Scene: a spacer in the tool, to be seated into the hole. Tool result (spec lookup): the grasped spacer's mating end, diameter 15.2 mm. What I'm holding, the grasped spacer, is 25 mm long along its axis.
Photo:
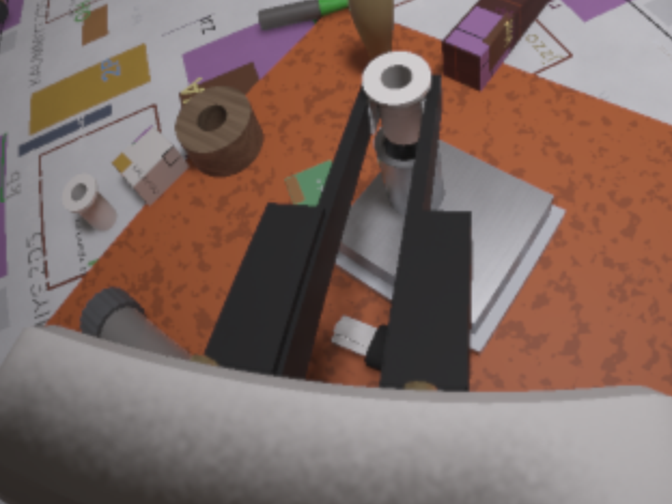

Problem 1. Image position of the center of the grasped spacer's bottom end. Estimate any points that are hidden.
(405, 125)
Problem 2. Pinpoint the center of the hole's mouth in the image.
(405, 140)
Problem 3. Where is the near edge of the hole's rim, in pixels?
(409, 159)
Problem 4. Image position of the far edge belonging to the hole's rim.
(402, 123)
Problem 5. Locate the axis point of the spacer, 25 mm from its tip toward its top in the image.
(396, 77)
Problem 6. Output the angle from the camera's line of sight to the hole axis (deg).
35.7°
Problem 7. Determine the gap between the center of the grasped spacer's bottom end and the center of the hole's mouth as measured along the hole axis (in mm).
7.9 mm
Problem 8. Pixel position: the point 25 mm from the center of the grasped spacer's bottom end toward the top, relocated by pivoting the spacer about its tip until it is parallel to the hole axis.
(396, 75)
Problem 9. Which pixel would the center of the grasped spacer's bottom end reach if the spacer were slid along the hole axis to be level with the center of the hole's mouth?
(407, 139)
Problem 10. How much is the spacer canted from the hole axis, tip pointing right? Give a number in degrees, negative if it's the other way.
0.0
